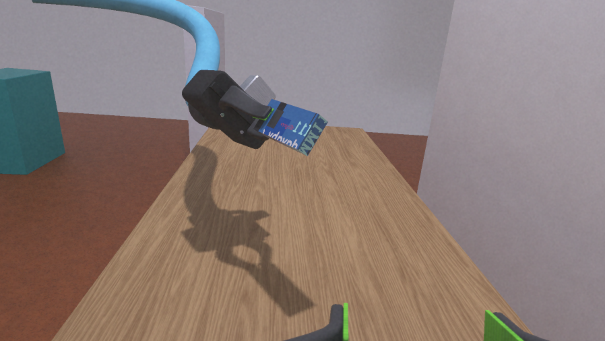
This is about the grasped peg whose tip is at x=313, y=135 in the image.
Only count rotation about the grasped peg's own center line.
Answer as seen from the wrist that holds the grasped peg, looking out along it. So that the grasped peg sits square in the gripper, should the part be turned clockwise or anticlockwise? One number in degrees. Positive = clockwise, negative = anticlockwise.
-9

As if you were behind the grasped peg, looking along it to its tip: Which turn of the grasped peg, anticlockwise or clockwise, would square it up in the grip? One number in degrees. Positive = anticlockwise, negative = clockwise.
9
